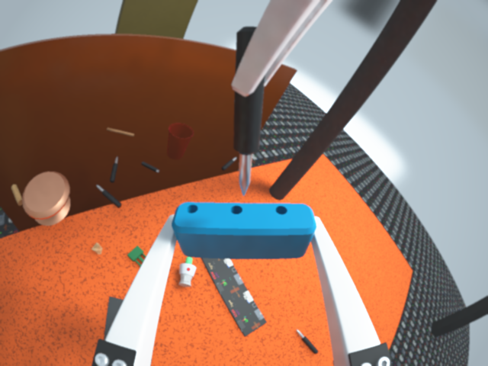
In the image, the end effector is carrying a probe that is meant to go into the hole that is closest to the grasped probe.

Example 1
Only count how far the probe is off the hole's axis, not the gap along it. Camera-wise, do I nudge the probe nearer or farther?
farther
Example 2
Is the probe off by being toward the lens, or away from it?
Toward the lens, 3.2 mm.
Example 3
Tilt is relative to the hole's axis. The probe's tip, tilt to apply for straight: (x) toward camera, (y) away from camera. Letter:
y
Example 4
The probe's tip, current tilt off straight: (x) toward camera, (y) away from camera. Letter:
x
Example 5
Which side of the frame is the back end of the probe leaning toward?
Right
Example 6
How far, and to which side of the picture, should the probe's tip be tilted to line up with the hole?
2° to the right
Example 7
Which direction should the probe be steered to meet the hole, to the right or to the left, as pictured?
It should be steered to the left.
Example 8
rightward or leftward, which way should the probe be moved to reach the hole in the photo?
leftward
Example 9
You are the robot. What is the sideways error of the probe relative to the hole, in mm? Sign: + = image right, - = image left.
+3.5 mm
